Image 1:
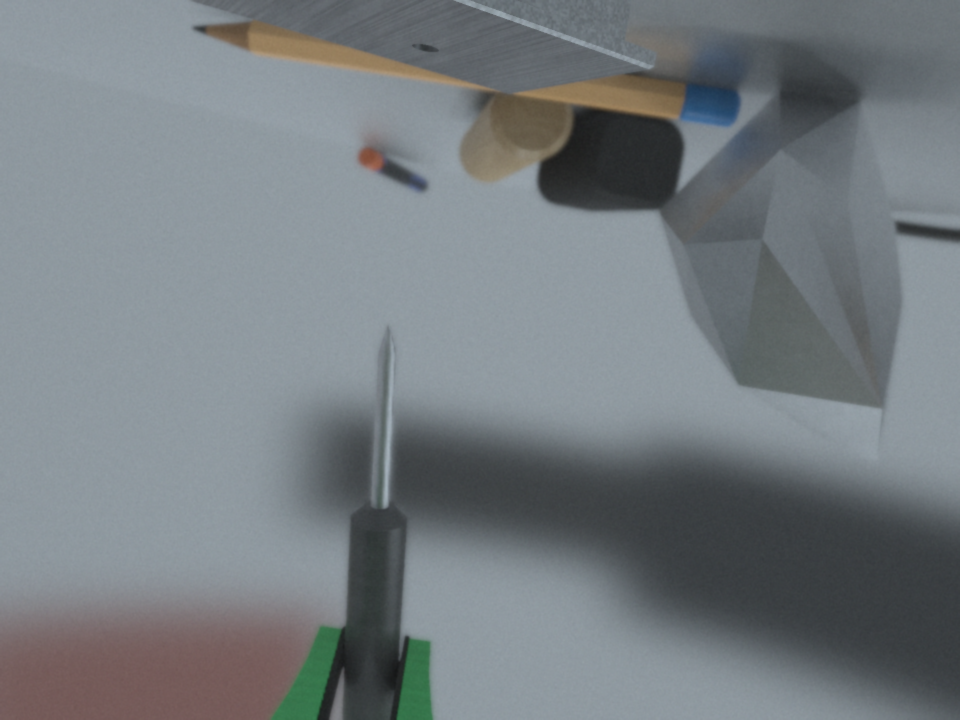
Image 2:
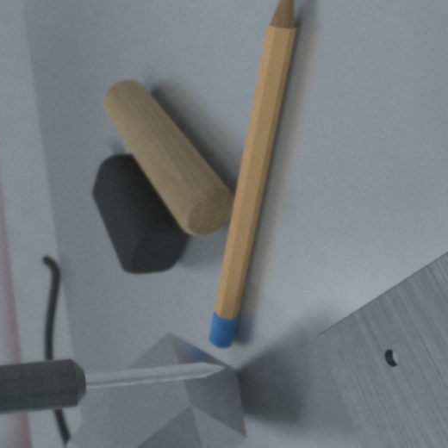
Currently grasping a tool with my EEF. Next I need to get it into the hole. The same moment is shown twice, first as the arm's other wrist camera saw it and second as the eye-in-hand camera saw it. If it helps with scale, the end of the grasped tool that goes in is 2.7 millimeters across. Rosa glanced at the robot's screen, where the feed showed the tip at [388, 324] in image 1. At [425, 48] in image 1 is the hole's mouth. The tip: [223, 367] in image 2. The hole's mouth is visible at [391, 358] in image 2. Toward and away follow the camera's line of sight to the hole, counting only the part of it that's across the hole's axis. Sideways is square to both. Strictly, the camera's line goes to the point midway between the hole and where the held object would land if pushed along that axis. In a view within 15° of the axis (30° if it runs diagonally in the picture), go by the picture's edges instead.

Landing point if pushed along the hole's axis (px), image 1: [426, 54]
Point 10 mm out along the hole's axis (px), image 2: [349, 364]
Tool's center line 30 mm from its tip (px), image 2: [70, 382]
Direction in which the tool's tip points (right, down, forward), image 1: [0.08, -0.96, -0.26]
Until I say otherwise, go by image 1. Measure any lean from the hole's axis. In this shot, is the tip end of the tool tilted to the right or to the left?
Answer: It's tilted to the left.
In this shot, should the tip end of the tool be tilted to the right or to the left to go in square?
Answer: It should be tilted to the right.
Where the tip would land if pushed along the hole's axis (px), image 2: [379, 346]
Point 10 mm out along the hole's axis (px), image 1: [414, 128]
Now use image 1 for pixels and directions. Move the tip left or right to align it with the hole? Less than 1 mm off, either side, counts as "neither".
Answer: neither
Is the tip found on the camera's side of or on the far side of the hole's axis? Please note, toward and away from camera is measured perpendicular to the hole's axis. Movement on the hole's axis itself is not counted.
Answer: Far side
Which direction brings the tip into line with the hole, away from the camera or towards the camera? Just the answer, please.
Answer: Towards
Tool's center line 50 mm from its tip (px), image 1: [372, 637]
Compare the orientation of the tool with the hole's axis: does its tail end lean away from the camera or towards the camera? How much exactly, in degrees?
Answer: Away, 7 deg
